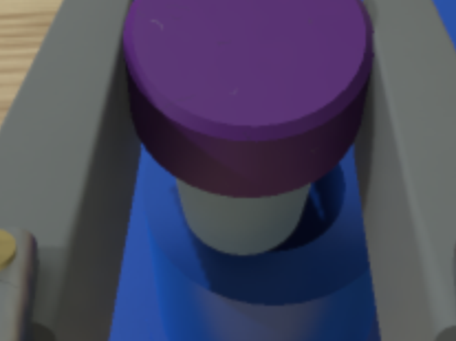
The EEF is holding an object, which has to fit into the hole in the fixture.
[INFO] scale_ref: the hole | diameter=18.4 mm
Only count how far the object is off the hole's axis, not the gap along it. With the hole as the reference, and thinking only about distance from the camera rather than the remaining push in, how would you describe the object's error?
Closer to the camera than the target
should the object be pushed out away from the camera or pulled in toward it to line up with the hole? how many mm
pushed out away from the camera, 3.3 mm
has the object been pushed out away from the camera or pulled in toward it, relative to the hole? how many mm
pulled in toward the camera, 3.3 mm
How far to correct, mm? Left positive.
-3.6 mm
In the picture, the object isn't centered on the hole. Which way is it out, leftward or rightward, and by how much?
Leftward, 3.6 mm
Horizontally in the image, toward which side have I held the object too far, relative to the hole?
The left.
